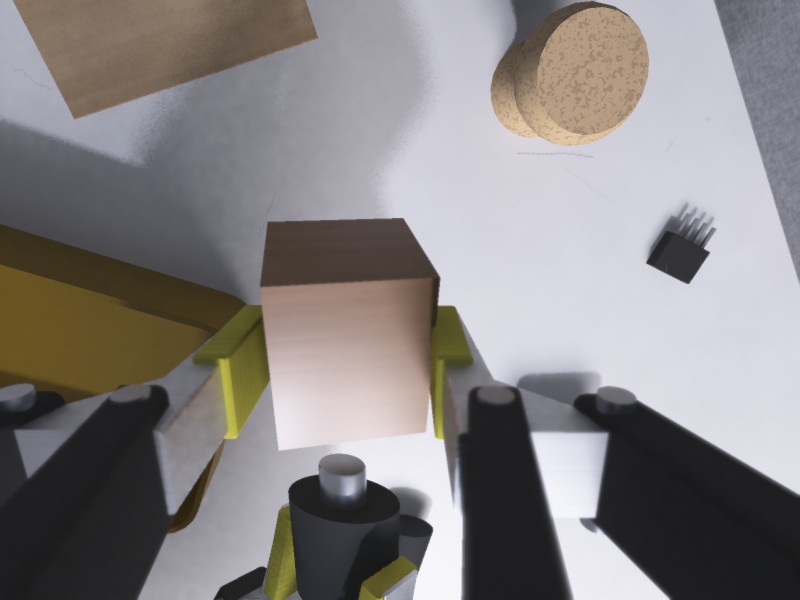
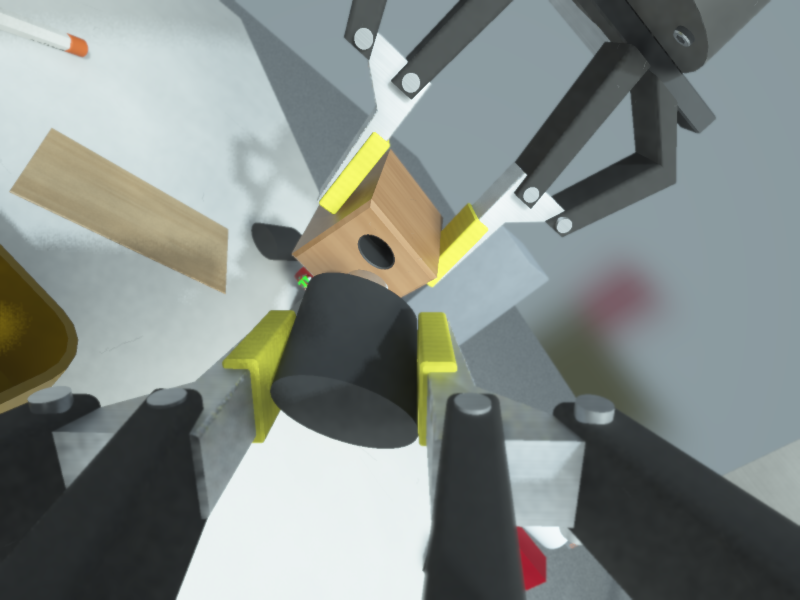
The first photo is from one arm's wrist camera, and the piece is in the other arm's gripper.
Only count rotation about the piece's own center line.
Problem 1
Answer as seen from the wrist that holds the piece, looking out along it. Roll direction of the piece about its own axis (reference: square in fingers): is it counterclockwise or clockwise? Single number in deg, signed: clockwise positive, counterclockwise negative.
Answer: 28.3
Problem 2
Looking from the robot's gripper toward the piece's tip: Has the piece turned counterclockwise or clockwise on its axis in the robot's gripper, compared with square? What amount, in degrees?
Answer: clockwise, 28.3°
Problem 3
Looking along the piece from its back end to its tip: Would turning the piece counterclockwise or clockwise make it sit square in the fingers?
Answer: counterclockwise
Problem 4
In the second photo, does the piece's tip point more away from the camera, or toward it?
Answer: away
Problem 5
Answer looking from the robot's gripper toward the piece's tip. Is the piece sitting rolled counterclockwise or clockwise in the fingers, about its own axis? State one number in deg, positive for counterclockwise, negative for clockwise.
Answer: -28.3
